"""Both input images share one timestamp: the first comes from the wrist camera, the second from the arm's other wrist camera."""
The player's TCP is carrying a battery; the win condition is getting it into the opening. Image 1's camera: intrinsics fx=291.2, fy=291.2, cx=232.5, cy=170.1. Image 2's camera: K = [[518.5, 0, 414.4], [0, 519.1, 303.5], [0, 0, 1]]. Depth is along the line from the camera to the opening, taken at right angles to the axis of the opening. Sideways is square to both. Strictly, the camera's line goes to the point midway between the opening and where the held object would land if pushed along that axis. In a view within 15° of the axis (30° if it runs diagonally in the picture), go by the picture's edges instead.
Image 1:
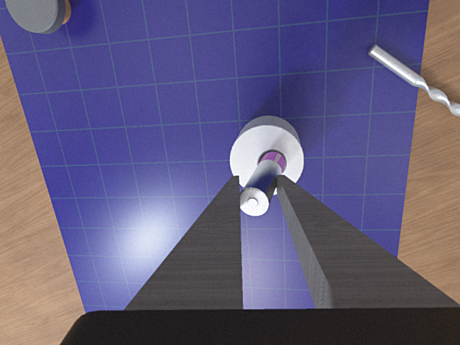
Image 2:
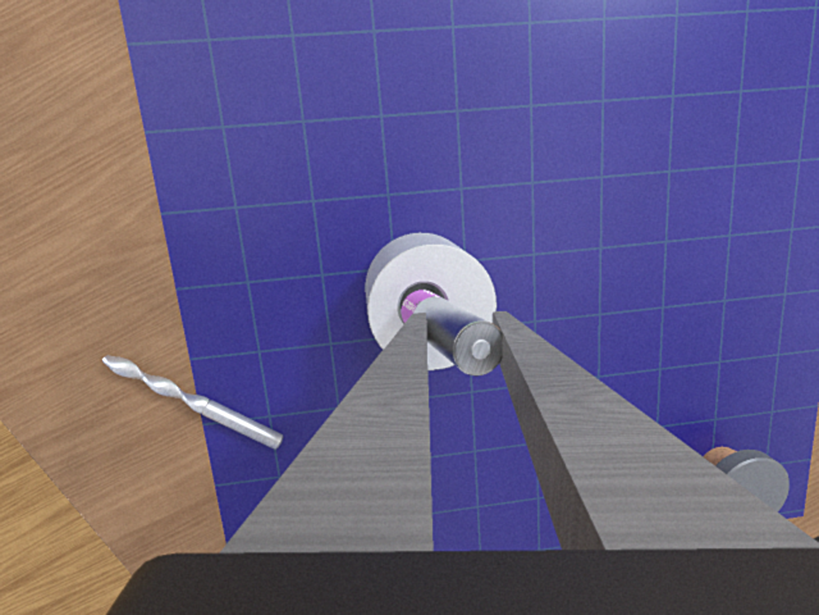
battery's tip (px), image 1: [273, 162]
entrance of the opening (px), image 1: [271, 163]
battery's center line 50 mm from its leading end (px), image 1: [258, 191]
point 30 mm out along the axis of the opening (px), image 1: [271, 177]
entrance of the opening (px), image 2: [423, 306]
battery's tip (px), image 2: [421, 310]
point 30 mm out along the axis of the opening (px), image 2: [433, 326]
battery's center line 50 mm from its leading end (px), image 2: [462, 337]
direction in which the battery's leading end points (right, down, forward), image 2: [-0.28, -0.18, 0.94]
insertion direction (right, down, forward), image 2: [-0.12, -0.24, 0.96]
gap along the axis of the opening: 2 mm
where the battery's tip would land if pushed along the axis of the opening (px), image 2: [420, 309]
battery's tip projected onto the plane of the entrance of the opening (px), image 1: [273, 162]
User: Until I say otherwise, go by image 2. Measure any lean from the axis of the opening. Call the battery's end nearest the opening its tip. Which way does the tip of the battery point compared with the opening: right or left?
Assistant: Left
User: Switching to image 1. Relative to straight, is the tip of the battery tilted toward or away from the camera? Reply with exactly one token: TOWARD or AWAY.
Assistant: TOWARD
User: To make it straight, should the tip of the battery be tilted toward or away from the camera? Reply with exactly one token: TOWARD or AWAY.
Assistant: AWAY
